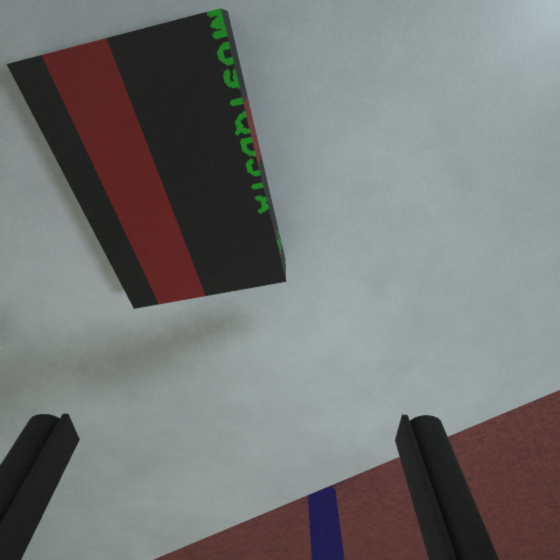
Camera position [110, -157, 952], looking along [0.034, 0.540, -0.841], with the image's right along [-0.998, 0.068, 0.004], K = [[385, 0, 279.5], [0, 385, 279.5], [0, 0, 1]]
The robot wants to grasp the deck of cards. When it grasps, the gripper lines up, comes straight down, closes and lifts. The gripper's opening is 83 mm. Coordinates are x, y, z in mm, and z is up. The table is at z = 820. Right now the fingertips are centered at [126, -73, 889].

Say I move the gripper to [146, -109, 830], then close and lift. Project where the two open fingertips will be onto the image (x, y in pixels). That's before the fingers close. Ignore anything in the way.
[56, 208] and [304, 210]

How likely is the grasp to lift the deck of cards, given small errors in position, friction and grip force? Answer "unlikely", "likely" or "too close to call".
likely
